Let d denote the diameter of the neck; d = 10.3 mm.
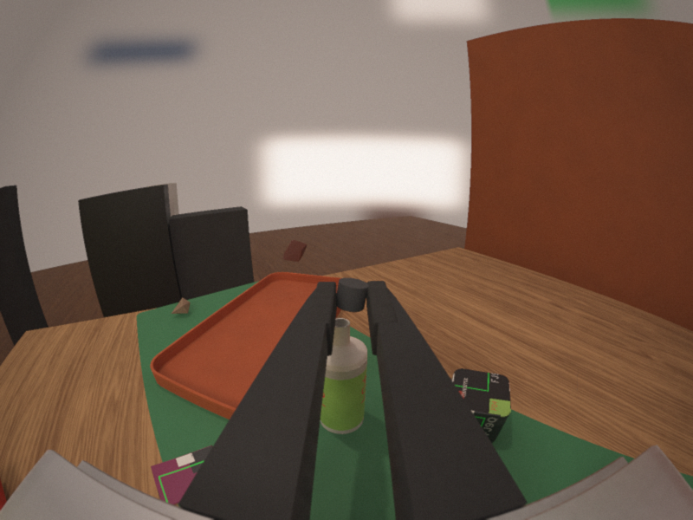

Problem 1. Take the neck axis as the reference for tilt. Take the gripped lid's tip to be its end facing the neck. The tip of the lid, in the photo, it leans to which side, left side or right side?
left
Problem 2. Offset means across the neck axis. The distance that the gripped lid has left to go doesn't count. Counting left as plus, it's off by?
-4.8 mm
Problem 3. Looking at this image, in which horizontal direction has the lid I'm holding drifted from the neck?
To the right.
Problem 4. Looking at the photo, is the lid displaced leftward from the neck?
No
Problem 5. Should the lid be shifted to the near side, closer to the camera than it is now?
No
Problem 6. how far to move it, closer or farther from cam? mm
farther, 3.4 mm
